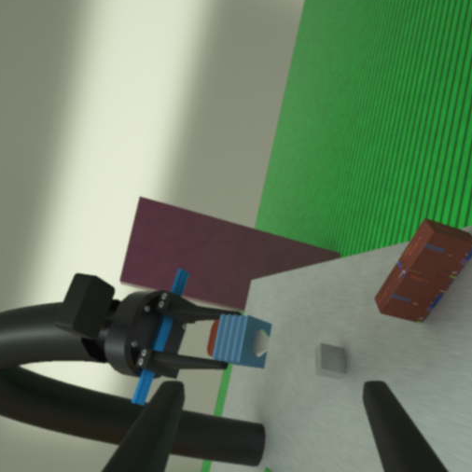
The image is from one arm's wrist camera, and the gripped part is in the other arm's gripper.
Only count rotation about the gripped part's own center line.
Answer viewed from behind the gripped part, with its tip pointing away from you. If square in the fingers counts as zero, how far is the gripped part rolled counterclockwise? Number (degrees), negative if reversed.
-8

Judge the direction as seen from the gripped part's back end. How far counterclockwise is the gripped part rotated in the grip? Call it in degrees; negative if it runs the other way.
-8

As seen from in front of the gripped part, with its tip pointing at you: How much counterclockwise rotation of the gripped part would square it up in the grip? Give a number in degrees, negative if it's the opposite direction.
-8
